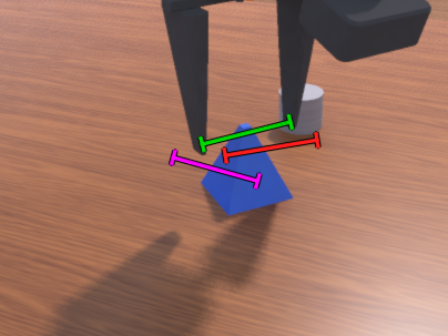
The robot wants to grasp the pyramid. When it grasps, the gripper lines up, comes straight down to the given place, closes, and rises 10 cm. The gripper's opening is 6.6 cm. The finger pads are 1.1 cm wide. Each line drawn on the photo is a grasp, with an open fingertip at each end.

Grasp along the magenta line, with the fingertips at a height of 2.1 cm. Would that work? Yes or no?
No
